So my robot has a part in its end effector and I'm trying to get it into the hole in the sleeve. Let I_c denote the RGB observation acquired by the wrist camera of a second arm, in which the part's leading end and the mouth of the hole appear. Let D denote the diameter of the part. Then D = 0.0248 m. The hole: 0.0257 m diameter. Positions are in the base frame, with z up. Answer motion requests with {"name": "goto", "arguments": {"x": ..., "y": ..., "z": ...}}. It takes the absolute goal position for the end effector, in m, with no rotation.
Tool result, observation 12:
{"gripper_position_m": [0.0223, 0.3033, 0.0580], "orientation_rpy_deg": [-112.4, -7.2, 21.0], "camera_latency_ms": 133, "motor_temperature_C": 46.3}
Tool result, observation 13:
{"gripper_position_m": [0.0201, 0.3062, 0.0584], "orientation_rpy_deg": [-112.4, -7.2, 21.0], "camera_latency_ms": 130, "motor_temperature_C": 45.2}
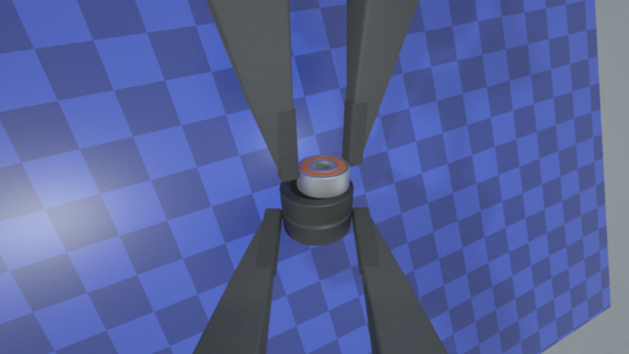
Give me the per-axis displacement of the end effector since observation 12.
[-0.0022, 0.0029, 0.0004]

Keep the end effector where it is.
{"name": "goto", "arguments": {"x": 0.0201, "y": 0.3062, "z": 0.0584}}
